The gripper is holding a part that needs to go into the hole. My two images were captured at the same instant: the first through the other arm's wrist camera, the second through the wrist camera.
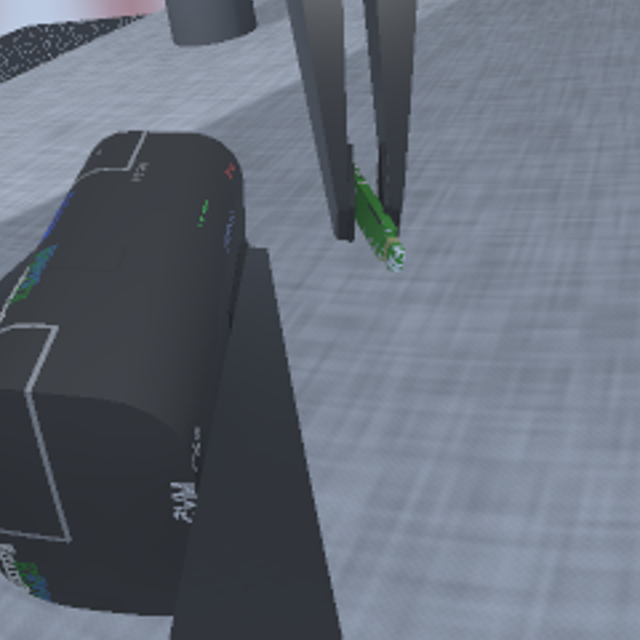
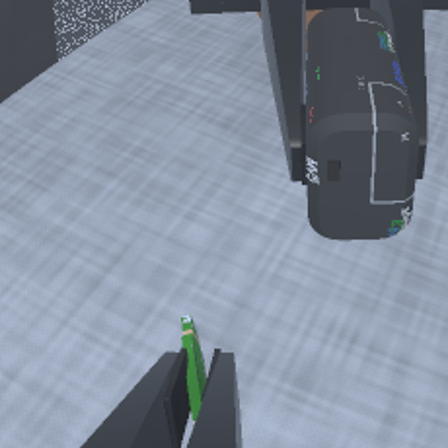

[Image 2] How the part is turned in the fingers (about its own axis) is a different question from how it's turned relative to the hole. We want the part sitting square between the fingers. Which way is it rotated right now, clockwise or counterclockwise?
Right now it's rotated counterclockwise, by 10°.

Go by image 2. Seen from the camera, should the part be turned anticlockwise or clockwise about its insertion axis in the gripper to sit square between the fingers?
Clockwise

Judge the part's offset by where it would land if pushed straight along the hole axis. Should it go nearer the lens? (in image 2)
Yes

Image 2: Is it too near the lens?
No

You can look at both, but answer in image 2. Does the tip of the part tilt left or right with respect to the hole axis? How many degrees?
13° left

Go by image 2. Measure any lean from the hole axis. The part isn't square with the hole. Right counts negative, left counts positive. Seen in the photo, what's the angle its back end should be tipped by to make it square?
13°

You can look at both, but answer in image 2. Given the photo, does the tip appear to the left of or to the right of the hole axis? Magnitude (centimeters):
2.4 cm left

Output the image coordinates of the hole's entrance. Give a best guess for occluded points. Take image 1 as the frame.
(208, 199)

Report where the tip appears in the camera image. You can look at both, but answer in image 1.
(398, 263)

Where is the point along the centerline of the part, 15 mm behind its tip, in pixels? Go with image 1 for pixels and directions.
(372, 220)

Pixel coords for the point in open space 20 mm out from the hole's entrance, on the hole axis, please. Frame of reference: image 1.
(224, 137)

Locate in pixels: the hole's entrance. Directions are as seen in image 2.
(333, 171)

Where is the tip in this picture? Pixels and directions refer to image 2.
(189, 320)

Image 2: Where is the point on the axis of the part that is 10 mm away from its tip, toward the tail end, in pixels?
(194, 363)

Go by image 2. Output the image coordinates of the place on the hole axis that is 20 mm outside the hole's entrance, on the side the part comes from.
(338, 247)

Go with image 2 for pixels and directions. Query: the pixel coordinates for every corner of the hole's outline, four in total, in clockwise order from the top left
(327, 160), (340, 160), (340, 181), (327, 181)

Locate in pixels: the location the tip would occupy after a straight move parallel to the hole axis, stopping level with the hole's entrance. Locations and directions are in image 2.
(200, 256)

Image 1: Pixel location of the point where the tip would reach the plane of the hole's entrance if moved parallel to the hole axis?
(408, 327)
